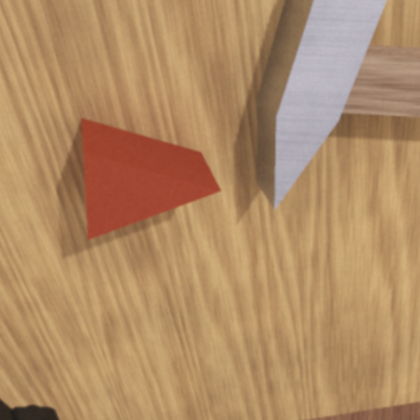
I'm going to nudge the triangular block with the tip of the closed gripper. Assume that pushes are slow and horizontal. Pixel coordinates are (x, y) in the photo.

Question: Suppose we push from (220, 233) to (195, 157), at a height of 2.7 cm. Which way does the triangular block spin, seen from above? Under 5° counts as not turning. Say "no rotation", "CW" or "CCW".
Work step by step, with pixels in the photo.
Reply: In the photo, it goes mostly up.
The center of mass is at (126, 175). Projected to the push's height, it's at (127, 180).
The push's line passes right of the center of mass.
Pushing up, right of the center of mass, turns it counterclockwise.
Answer: CCW
